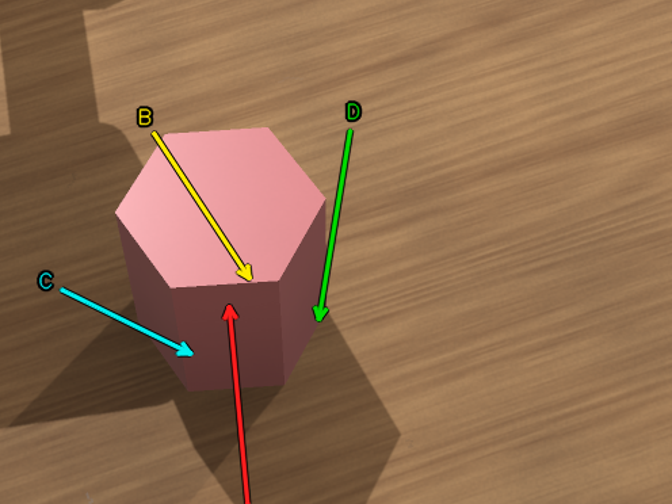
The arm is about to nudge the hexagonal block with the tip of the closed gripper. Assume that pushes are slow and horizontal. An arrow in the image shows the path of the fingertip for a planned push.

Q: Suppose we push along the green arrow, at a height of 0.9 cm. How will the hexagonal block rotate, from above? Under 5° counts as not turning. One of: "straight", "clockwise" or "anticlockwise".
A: clockwise
